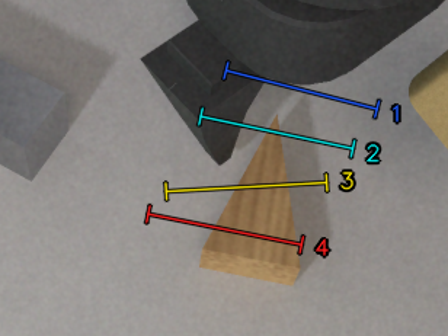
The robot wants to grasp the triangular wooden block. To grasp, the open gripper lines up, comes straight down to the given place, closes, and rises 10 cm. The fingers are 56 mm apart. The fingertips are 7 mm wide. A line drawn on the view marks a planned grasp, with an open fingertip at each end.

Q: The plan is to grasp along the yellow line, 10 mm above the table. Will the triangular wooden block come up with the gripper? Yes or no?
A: Yes
